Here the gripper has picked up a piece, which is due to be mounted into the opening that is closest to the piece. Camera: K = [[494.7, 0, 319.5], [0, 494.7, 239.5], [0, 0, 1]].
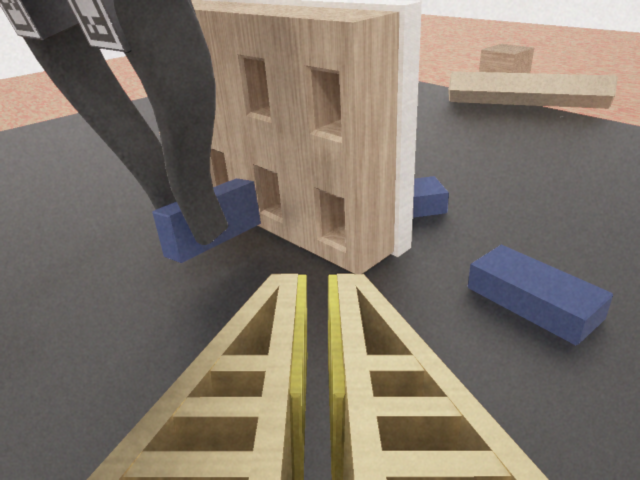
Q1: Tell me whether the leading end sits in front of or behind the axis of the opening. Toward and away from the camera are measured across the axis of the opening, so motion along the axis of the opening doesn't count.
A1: Behind
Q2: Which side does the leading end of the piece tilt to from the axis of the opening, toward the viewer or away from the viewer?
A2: Away
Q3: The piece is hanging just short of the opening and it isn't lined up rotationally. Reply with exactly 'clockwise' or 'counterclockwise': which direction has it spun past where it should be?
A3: counterclockwise
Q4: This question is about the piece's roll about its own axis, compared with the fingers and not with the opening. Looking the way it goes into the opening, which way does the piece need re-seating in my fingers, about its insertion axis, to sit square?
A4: Clockwise
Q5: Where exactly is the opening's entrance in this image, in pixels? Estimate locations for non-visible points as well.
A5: x=268, y=194
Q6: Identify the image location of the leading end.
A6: x=249, y=200
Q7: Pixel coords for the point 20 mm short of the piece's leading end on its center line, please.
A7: x=212, y=216
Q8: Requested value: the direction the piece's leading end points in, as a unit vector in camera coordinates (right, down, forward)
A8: [0.63, -0.38, 0.68]
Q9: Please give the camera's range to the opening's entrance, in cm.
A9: 21.4 cm
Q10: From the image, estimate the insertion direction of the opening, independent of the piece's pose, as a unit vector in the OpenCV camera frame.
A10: [0.70, -0.41, 0.58]
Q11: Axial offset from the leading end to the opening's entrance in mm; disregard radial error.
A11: 8.5 mm
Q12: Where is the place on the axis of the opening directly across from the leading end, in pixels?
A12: x=252, y=201
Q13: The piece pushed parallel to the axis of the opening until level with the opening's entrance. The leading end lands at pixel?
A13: x=265, y=193
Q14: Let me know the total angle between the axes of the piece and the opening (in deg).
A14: 6.8
